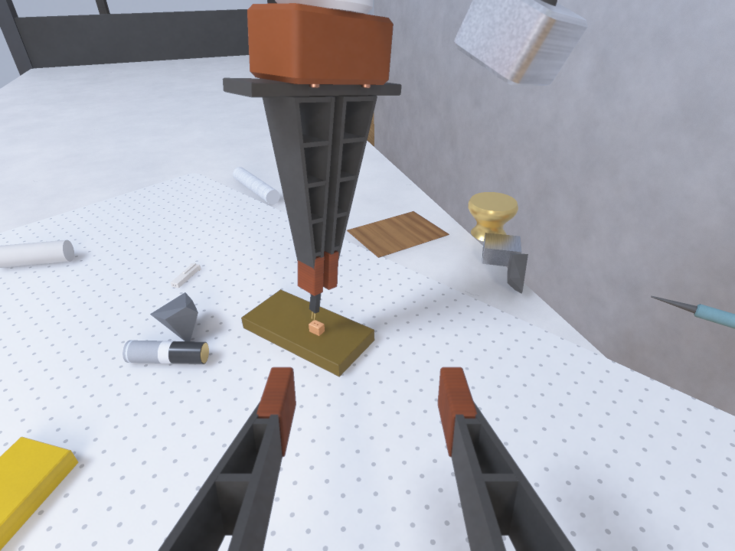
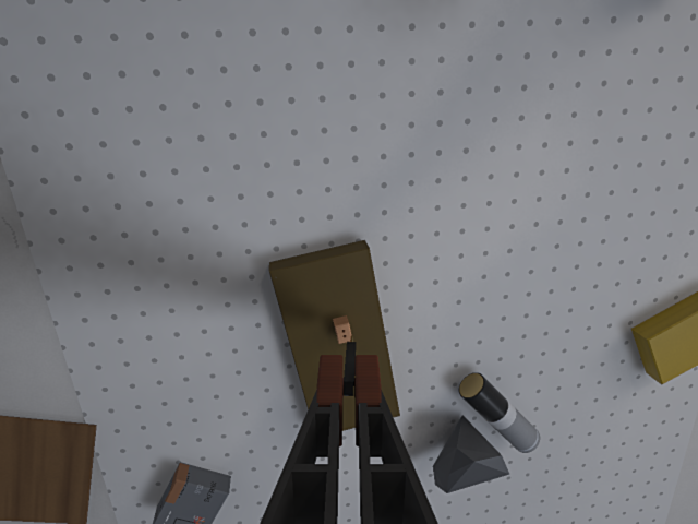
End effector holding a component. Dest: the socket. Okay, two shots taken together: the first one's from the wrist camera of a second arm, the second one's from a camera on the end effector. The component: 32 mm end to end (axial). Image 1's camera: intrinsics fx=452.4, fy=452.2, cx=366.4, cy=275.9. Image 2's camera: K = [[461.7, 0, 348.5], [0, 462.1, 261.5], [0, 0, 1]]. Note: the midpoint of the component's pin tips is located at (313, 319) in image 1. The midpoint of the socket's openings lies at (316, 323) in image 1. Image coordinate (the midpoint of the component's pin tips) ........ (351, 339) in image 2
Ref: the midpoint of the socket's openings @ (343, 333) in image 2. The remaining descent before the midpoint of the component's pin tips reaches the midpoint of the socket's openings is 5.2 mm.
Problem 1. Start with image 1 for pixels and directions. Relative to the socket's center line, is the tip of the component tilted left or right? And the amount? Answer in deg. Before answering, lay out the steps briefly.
Tip at (313, 319)
10 mm back along its center line: (314, 306)
If it were straight, that would be at (311, 307)
The difference has a component of 2.7 px right
At about 1.59 px/mm, that's 2.7 / 1.59 = 1.7 mm
Its back end leans asin(1.7 / 10) = 10° that way, so its tip points left
Answer: 10 degrees left
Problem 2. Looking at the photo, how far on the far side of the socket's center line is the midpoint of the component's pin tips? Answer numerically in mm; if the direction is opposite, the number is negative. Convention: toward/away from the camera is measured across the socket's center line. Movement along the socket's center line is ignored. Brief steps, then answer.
Image 1: tip at (313, 319), socket at (316, 323)
Image 2: tip at (351, 339), socket at (343, 333)
Let g be the gap along the axis, d the offset away from image 1's camera, and s the offset to the right in image 1
s ≈ -1.8 mm
In image 1 it looks 3.0 mm out along the axis: 0.77 g + 0.64 d = 3.0
In image 2 it looks 2.3 mm across the axis (right is positive): -0.76 d - 0.64 s = 2.3
Solving: g = 5.2 mm, d = -1.5 mm
Answer: -1.5
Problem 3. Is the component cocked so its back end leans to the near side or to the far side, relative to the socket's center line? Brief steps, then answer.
Tip at (313, 319)
10 mm back along its center line: (314, 306)
If it were straight, that would be at (311, 307)
The difference has a component of 0.9 px to the far side
At about 0.96 px/mm, that's 0.9 / 0.96 = 0.9 mm
Its back end leans asin(0.9 / 10) = 5° that way, so its tip points to the near side
Answer: Far side
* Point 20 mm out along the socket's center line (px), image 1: (314, 299)
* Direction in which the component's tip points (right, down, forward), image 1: [-0.14, 0.88, 0.46]
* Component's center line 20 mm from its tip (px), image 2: (349, 368)
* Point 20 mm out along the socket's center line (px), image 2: (351, 361)
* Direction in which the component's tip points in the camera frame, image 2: [0.04, -0.34, 0.94]
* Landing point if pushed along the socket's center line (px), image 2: (349, 333)
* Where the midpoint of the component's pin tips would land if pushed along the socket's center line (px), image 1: (313, 325)
